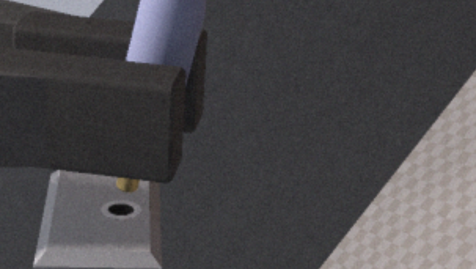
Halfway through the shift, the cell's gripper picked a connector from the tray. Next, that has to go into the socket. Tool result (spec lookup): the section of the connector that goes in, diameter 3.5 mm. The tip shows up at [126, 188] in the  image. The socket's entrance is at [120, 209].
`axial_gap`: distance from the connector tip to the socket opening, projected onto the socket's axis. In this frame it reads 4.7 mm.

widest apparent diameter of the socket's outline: 26 px
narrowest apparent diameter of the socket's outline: 12 px
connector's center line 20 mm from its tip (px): [155, 73]
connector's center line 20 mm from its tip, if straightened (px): [129, 68]
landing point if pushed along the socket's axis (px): [125, 215]

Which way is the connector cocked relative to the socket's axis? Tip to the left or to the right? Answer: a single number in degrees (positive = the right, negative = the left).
-11

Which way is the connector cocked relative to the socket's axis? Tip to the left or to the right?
left

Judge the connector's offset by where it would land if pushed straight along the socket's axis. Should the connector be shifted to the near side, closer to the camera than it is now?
No
